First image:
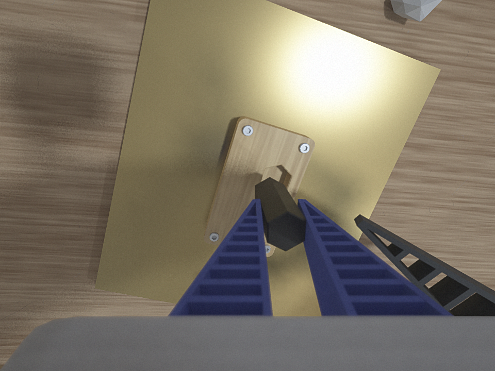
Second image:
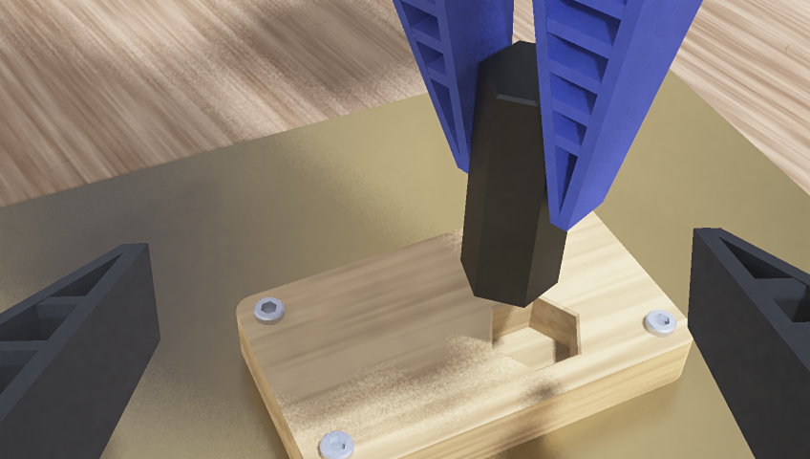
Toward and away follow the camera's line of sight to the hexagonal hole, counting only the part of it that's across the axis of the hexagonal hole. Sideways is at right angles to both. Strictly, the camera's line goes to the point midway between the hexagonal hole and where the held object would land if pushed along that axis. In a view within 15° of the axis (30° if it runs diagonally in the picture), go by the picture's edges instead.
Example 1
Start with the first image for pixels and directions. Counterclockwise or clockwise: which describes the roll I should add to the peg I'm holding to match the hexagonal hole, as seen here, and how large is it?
Clockwise, 18°.
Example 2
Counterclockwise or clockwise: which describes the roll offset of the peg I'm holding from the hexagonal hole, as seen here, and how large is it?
Counterclockwise, 18°.
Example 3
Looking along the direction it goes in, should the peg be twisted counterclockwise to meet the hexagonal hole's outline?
No.
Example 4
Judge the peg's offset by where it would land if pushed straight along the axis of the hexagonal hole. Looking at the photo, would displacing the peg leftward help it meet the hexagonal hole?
No
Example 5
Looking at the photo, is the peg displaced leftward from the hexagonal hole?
Yes
